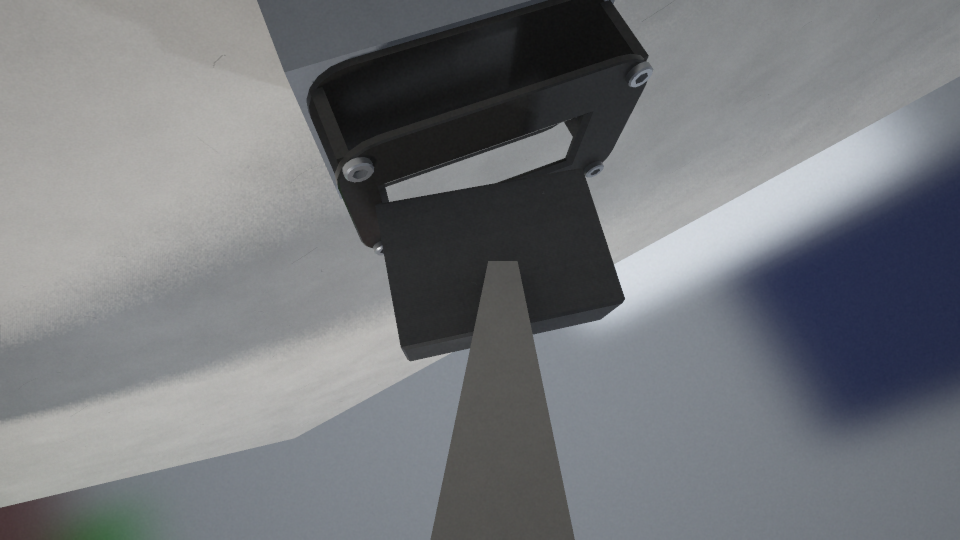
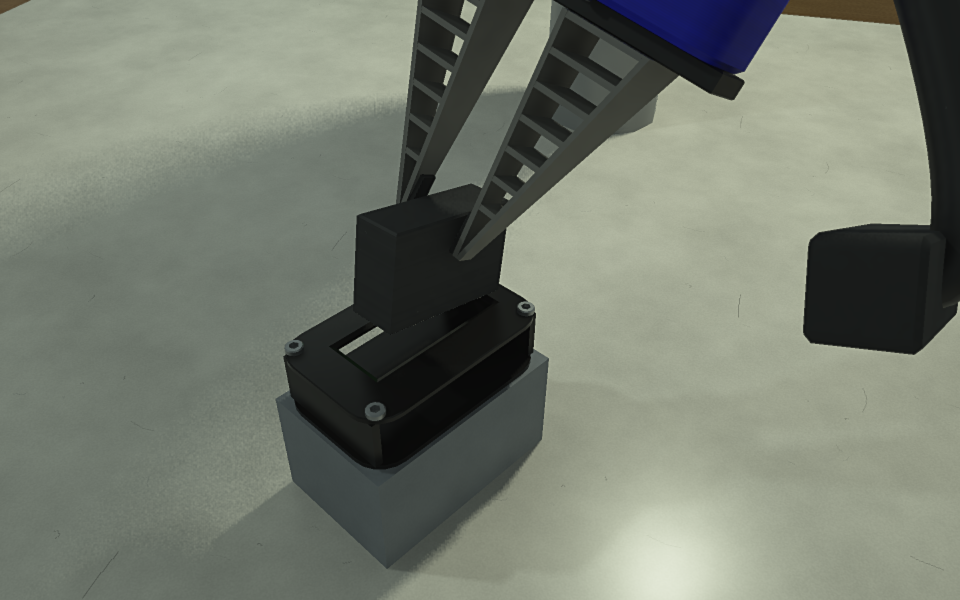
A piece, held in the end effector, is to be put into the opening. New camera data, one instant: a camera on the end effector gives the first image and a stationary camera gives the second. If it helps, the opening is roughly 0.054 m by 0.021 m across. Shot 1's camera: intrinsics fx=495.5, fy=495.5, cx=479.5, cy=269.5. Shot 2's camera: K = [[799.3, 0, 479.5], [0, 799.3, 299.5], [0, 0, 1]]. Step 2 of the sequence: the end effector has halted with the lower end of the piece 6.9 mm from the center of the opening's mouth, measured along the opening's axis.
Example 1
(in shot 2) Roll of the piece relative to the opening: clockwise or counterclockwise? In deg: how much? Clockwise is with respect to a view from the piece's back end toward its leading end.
0°
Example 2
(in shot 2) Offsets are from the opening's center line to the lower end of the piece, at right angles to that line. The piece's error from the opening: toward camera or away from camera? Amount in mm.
Away from camera, 3 mm.
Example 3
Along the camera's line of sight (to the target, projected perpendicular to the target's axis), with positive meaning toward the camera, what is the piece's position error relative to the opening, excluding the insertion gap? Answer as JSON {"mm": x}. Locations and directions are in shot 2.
{"mm": -3}
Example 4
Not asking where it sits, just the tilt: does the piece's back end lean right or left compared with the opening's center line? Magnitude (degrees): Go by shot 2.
Right, 6°
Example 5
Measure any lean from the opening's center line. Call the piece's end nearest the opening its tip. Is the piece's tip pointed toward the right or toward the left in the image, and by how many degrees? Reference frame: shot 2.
Toward the left, 6°
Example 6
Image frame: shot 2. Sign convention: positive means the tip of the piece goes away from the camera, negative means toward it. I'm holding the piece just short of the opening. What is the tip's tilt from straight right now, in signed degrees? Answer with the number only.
-9
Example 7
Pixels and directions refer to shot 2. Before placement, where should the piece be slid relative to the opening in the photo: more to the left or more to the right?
It should be slid more to the left.
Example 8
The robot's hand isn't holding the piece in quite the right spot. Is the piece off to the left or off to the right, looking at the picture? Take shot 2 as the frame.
It's off to the right.
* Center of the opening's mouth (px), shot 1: (487, 173)
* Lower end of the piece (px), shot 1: (478, 201)
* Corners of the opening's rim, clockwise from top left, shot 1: (386, 187), (585, 117), (568, 163), (395, 226)
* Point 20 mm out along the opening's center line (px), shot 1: (519, 237)
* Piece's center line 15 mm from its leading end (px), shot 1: (492, 254)
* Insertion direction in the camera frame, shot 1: [-0.40, -0.86, 0.31]
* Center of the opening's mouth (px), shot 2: (417, 323)
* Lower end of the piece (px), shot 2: (428, 301)
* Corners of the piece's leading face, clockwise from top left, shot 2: (356, 312), (461, 272), (495, 290), (390, 334)
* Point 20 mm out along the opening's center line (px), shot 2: (414, 277)
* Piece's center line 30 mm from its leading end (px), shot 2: (435, 221)
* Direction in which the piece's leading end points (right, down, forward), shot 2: [-0.11, 0.87, 0.48]
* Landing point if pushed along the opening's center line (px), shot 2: (429, 316)
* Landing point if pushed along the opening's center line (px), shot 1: (468, 180)
